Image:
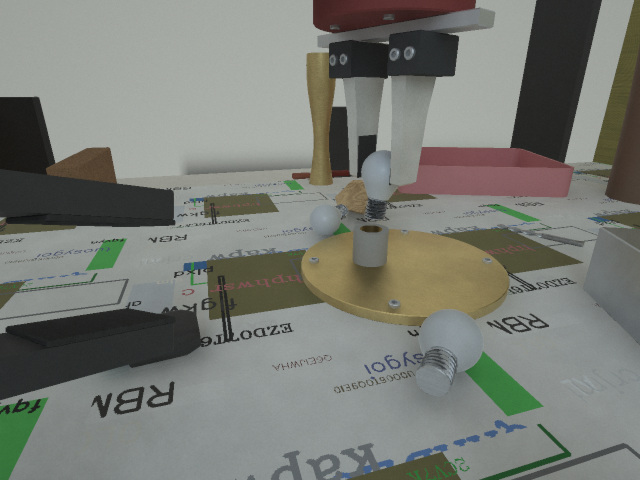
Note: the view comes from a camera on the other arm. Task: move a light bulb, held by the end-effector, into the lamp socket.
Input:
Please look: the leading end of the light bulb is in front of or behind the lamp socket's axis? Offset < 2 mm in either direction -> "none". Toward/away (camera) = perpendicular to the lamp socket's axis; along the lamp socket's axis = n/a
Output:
In front
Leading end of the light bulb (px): (374, 217)
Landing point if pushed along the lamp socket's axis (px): (373, 231)
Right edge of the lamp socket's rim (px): (382, 229)

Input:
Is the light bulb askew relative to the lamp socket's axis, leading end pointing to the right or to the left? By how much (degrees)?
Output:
Left, 7 deg

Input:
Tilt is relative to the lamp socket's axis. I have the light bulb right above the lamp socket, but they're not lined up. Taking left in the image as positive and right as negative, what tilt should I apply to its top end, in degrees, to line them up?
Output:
7°
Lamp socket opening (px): (371, 228)
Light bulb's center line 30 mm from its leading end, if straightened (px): (377, 165)
